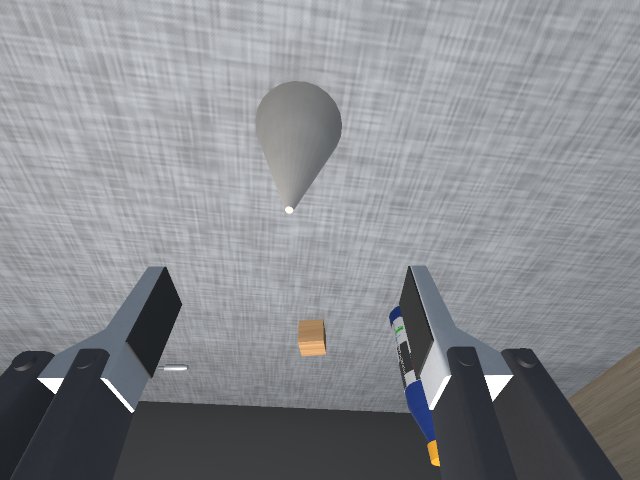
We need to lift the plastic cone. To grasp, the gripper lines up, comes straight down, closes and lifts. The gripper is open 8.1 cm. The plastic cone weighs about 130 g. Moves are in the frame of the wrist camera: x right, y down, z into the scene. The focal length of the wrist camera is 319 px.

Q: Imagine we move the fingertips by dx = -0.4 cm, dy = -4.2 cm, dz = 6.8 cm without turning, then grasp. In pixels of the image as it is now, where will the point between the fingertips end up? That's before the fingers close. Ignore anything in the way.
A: (293, 194)

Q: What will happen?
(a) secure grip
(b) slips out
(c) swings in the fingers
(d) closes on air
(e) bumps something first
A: a

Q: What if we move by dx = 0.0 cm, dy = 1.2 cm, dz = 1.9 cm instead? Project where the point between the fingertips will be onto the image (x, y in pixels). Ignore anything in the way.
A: (293, 307)

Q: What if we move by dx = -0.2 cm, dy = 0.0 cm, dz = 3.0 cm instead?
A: (291, 276)
